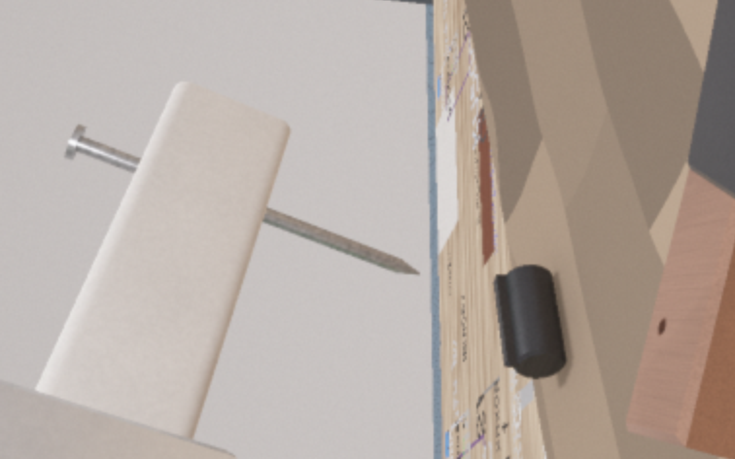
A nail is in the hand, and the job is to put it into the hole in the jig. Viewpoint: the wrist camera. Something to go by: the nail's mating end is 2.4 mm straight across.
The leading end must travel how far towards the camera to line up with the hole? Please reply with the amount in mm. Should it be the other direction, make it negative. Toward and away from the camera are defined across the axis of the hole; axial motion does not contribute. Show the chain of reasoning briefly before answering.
Leading end at (419, 274), hole at (662, 326)
Gap along the axis ≈ 42.0 mm
Pushed straight in, it lands at (661, 345)
Its miss has a component of 4.9 px closer to the camera
Scale that way ≈ 2.33 px/mm
Offset = 4.9 / 2.33 = 2.1 mm
Answer: -2.1
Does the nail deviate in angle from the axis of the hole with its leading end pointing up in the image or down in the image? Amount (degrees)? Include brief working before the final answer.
Leading end at (419, 274)
50 mm back along its center line: (99, 151)
If it were straight, that would be at (92, 177)
The difference has a component of 26.4 px up in the image
At about 6.97 px/mm, that's 26.4 / 6.97 = 3.8 mm
Its rear end leans asin(3.8 / 50) = 4° that way, so its leading end points down in the image
Answer: Down, 4 deg
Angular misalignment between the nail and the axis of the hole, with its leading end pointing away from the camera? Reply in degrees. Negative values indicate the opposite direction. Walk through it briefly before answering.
If it were straight, the nail would be seen about 81° from end-on
It's seen about 77° from end-on
Its rear end leans 81 - 77 = 4° closer to the camera, so its leading end points farther from the camera
Answer: 4
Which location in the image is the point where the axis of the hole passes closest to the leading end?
(423, 254)
